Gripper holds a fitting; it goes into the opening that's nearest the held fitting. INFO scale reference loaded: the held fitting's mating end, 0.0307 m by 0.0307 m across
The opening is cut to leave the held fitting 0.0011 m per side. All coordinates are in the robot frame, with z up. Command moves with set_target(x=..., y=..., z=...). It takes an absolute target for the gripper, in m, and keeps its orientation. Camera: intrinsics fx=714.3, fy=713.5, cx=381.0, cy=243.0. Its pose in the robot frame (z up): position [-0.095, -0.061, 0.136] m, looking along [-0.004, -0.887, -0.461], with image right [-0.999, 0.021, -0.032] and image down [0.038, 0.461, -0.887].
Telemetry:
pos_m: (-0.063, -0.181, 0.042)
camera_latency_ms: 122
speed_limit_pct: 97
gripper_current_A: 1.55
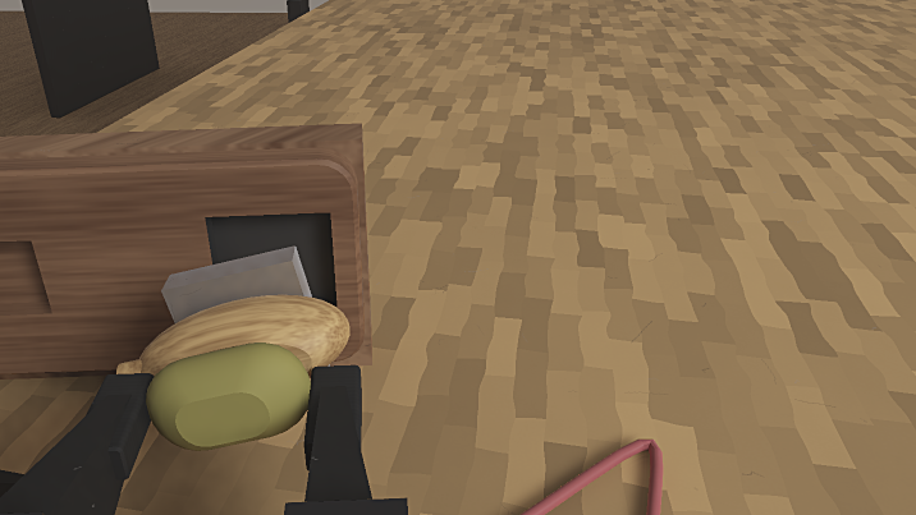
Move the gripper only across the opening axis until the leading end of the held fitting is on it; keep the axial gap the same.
set_target(x=-0.065, y=-0.181, z=0.041)
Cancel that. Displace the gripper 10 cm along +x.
set_target(x=0.037, y=-0.181, z=0.042)
